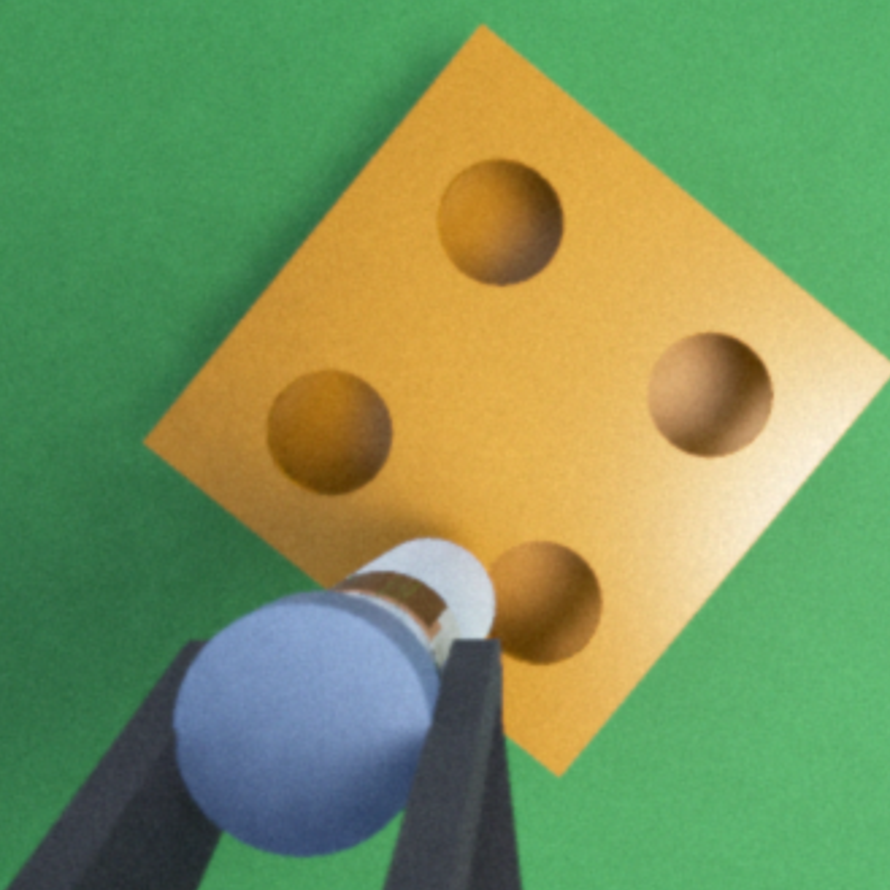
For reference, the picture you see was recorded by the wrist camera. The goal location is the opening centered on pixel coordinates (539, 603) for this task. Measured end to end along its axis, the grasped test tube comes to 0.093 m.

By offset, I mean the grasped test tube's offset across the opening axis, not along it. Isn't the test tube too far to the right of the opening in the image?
No
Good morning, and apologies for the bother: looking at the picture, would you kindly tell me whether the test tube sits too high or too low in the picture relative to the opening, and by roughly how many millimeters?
Too high, by 3 mm
